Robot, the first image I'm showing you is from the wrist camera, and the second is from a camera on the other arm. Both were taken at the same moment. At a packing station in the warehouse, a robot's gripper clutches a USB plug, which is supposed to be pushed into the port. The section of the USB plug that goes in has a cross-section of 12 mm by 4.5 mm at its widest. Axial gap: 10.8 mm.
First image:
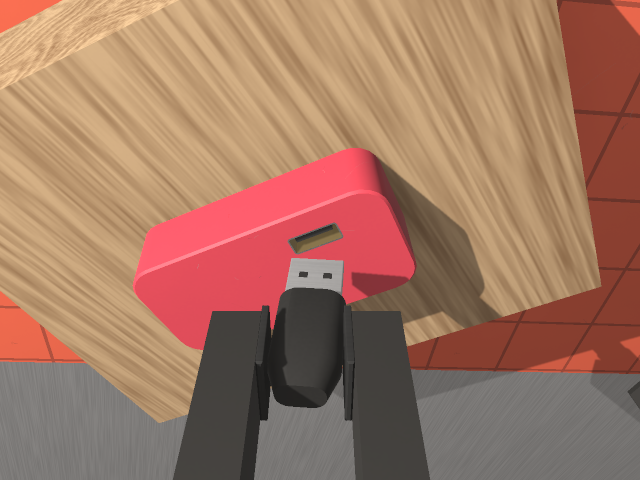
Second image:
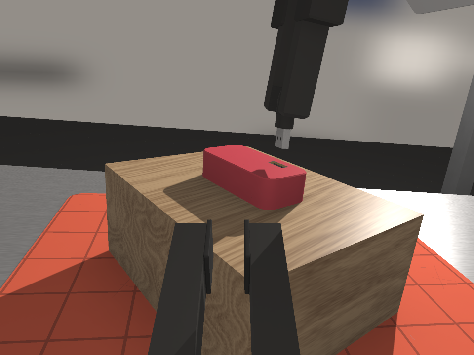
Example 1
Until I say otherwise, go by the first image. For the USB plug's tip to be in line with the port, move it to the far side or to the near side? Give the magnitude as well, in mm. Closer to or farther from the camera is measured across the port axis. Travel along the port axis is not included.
Far side, 1.0 mm

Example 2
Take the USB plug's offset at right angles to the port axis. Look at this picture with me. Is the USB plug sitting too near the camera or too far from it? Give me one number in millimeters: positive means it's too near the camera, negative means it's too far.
+1.0 mm

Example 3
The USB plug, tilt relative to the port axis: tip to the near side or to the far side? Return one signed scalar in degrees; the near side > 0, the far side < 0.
-3

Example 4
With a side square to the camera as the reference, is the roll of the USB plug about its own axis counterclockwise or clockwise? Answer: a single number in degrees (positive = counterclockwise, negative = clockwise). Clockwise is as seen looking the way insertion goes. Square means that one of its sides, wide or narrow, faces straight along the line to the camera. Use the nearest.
6

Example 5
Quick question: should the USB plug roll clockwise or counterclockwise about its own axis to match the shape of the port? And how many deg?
Counterclockwise, 24 deg

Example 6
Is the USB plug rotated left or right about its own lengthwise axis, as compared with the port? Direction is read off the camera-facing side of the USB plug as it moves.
Right
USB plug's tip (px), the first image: [317, 266]
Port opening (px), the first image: [315, 238]
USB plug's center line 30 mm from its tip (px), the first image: [303, 369]
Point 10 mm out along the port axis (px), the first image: [317, 267]
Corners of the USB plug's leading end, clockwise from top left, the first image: [291, 257], [344, 260], [343, 275], [291, 272]
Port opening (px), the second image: [277, 164]
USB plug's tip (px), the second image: [281, 147]
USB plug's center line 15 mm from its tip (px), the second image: [284, 123]
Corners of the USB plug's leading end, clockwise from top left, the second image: [274, 146], [281, 146], [288, 149], [281, 148]
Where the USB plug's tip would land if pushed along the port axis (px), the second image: [279, 164]
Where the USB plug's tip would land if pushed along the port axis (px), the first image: [315, 235]
